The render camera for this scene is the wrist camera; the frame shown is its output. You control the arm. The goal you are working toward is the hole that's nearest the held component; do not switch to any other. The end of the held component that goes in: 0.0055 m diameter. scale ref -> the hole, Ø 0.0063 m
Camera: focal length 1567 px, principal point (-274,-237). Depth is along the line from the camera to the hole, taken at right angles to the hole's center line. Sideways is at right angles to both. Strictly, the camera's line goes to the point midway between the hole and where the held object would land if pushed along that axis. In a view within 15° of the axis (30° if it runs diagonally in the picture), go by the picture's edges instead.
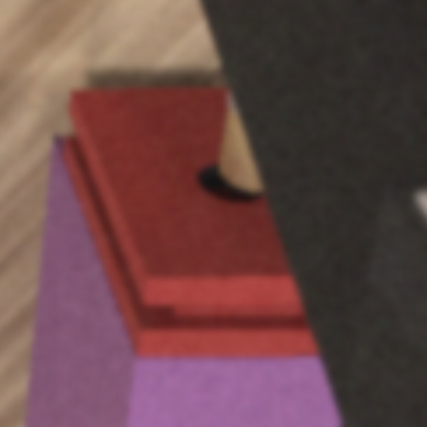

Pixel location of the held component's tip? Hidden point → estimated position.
(250,172)
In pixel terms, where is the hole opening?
(230,183)
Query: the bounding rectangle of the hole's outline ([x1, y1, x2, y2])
[196, 163, 264, 203]
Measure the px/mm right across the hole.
11.1
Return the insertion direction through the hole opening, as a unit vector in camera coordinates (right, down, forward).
[-0.01, 0.93, 0.36]
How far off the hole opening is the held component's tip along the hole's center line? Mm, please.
3.7 mm
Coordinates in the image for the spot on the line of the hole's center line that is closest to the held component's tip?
(235,150)
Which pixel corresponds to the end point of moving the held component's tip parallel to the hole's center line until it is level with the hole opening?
(245,206)
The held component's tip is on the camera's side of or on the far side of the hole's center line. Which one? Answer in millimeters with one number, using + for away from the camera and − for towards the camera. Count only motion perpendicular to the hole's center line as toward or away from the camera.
-3.2
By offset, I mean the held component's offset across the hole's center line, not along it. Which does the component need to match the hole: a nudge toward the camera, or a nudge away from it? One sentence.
It needs a nudge away from the camera.
